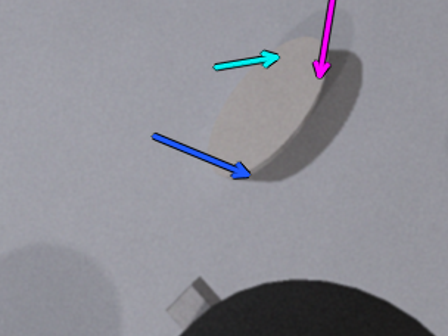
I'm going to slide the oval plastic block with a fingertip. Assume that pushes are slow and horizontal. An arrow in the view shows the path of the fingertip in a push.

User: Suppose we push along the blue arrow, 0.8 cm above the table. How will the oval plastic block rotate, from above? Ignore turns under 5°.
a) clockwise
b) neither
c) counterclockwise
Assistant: c
